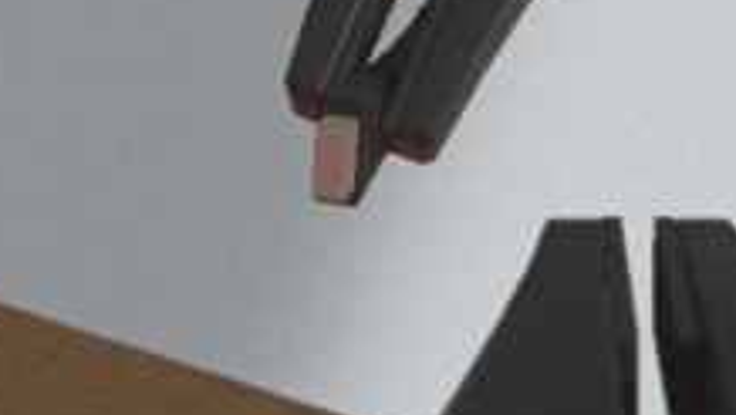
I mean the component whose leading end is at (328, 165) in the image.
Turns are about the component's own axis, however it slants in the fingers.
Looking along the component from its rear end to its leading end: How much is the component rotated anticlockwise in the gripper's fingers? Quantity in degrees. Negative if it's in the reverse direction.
-14

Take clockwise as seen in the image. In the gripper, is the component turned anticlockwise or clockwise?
Anticlockwise

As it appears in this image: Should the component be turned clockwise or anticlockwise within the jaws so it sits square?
Clockwise
